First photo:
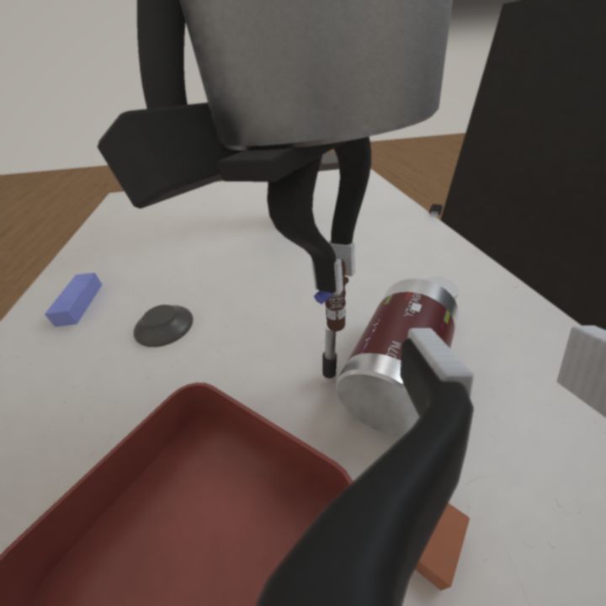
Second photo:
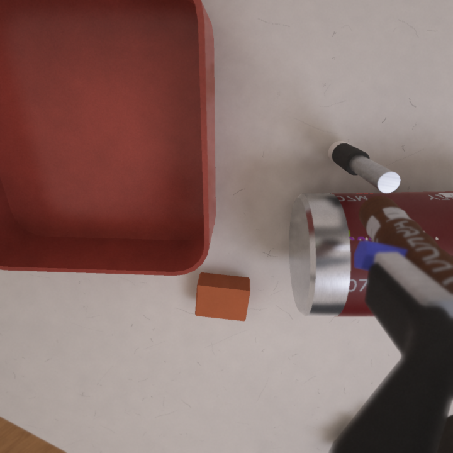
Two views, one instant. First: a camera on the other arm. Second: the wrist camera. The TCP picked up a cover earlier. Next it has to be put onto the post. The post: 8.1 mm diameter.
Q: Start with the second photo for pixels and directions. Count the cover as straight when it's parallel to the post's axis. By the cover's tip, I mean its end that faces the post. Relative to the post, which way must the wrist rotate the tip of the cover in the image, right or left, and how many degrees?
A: Left, 7 degrees
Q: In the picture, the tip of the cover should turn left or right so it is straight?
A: left
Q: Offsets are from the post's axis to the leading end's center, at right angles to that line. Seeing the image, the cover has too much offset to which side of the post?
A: The left
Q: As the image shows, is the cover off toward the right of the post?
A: No
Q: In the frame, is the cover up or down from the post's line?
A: It's down from the line in the frame.
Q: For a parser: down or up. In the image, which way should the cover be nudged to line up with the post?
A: up
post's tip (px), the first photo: [331, 326]
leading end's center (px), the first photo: [336, 324]
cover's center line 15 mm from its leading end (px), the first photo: [335, 309]
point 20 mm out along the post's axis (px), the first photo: [331, 304]
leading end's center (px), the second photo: [377, 212]
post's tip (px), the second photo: [388, 182]
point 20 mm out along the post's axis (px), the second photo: [418, 200]
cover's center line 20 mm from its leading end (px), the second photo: [397, 237]
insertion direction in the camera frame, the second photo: [0.04, -0.42, 0.91]
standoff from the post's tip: 12 mm
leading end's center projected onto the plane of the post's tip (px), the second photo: [364, 200]
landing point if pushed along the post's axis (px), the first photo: [335, 336]
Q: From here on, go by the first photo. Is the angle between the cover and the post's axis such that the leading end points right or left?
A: right
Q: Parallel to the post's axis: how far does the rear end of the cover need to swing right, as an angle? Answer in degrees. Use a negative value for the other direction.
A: 3
